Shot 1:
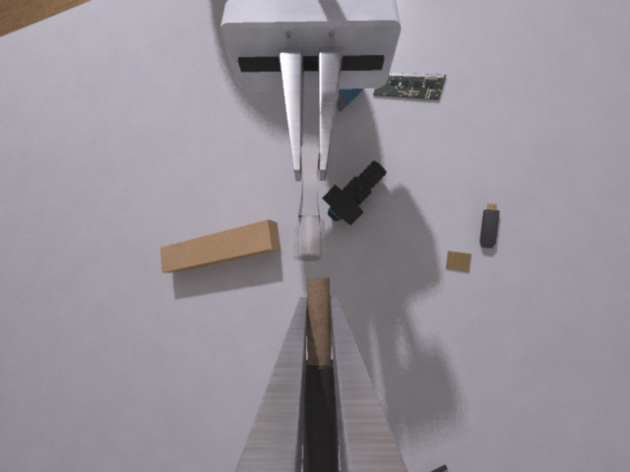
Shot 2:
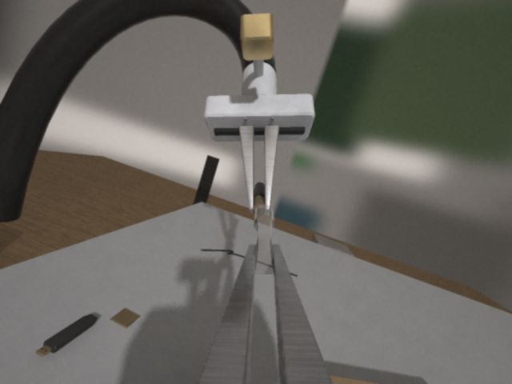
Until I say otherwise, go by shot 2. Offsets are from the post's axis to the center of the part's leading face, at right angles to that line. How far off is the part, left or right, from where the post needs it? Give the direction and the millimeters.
5 mm right

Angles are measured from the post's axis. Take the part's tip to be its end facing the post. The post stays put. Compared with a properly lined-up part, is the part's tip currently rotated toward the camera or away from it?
The tip is rotated 10° toward the camera.

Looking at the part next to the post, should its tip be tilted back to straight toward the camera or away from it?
Its tip should be tilted back away from the camera.
